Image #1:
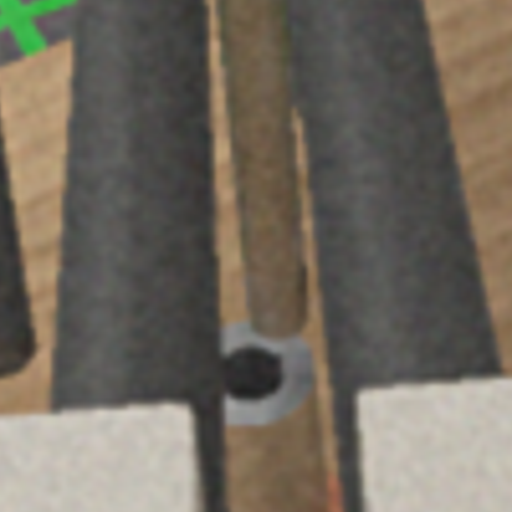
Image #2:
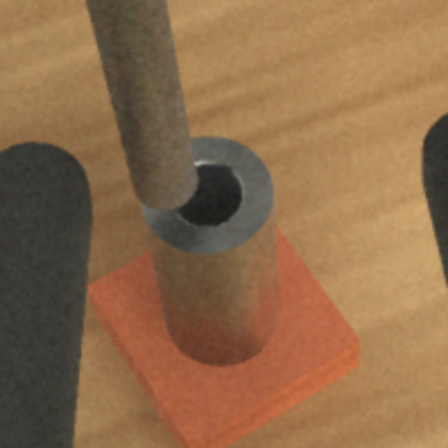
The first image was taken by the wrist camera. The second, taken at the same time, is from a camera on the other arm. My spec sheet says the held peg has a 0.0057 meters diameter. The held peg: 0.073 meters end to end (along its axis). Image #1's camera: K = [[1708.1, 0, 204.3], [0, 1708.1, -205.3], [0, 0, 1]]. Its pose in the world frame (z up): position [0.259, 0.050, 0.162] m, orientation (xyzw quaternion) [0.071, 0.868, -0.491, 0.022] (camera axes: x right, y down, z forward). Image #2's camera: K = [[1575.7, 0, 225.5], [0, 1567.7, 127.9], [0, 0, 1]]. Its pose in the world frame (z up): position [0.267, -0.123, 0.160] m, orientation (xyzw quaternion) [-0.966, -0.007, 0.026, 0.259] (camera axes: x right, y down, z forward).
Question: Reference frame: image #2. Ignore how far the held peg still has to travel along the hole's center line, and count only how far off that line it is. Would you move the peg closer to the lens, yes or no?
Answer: No

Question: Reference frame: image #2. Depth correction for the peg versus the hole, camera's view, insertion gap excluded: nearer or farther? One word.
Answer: farther

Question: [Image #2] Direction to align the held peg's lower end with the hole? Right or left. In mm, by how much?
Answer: Right, 3.5 mm

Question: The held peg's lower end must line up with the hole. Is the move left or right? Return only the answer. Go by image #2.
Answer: Right

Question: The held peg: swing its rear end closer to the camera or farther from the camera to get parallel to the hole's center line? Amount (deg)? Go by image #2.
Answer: 0 degrees
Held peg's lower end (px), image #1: (278, 316)
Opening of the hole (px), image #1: (250, 371)
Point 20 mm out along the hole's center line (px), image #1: (228, 215)
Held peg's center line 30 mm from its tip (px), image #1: (255, 64)
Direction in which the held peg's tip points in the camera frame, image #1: [0.09, 0.85, 0.52]
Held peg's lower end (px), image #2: (165, 181)
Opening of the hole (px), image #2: (206, 193)
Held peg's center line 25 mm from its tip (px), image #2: (130, 20)
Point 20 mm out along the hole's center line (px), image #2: (192, 77)
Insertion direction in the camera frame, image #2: [0.05, 0.50, 0.86]
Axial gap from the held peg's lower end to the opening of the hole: 5.1 mm
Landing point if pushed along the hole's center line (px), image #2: (169, 207)
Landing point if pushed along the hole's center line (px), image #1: (283, 353)
